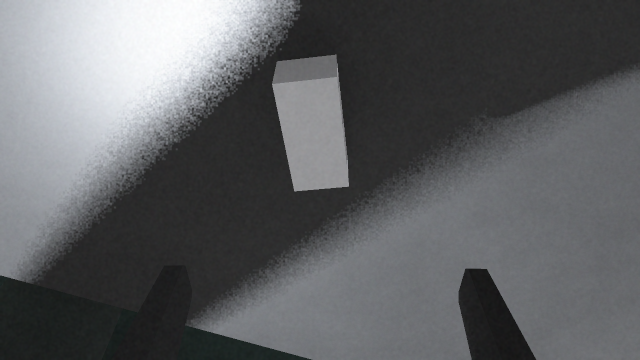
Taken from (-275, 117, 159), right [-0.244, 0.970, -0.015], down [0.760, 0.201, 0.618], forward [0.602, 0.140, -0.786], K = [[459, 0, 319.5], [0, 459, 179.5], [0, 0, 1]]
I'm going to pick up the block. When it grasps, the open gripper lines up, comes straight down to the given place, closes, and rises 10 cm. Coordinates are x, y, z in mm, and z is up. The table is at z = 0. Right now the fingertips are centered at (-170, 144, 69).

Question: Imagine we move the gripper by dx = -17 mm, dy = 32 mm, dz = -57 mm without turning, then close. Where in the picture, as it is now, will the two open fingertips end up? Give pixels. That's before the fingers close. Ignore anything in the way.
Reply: (311, 148) and (524, 150)

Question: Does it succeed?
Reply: No.
